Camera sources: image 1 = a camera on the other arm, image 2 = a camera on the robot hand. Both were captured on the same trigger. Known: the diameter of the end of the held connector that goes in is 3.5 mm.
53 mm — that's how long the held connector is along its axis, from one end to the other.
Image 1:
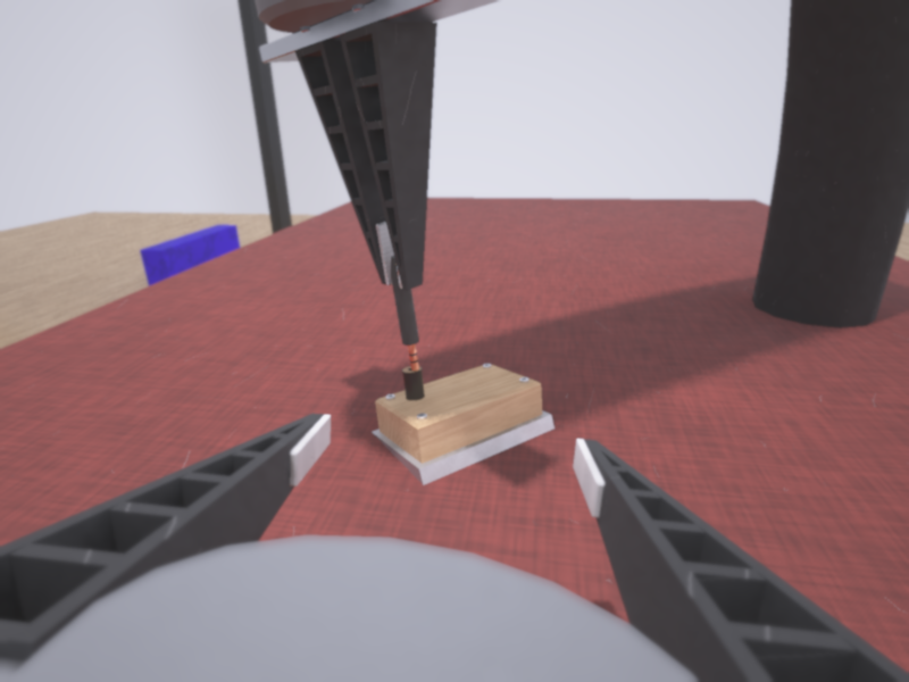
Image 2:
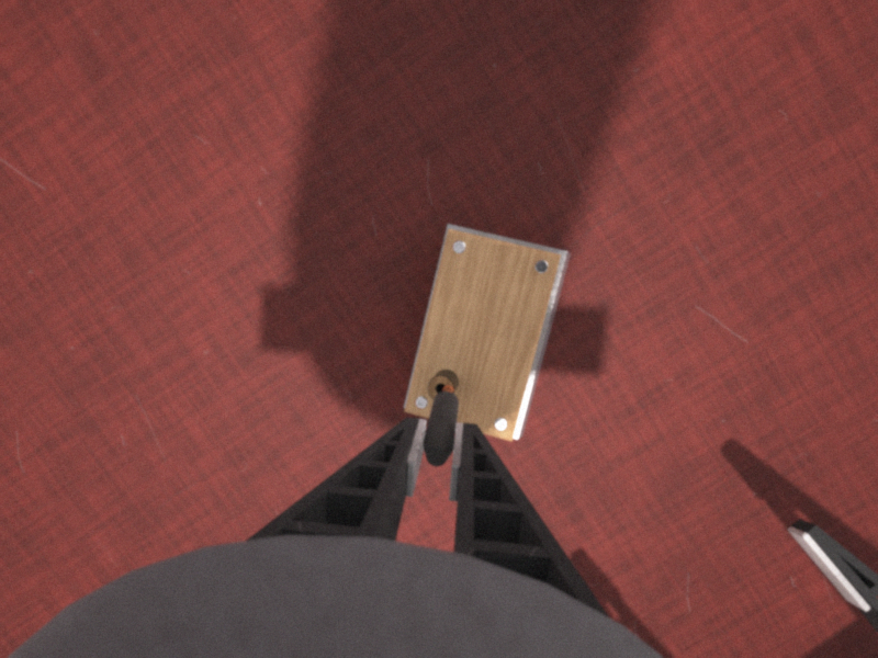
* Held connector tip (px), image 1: (415, 369)
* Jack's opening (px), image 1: (411, 369)
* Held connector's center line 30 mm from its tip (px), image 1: (405, 307)
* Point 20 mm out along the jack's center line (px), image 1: (406, 327)
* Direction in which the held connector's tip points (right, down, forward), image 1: [0.12, 0.91, 0.40]
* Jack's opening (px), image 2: (440, 388)
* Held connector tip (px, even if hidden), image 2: (448, 389)
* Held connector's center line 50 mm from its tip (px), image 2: (437, 451)
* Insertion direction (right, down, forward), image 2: [0.14, -0.07, 0.99]
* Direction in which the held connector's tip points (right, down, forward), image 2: [0.07, -0.18, 0.98]
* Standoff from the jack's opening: 0 mm
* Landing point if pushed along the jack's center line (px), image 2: (448, 389)
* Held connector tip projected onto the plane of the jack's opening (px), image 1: (415, 370)
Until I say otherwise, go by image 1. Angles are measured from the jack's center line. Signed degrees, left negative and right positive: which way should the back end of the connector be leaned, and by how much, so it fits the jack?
+2°
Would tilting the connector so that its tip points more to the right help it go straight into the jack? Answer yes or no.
no
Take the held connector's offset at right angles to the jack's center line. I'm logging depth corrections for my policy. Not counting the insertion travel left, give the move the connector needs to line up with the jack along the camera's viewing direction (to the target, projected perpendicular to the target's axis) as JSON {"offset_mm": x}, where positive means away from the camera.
{"offset_mm": 2}
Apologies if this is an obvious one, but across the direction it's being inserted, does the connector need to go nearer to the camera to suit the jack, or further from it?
further
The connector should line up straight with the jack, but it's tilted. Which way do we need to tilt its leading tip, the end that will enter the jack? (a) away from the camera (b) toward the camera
b
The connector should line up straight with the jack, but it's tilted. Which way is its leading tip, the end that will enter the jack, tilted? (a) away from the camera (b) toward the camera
a
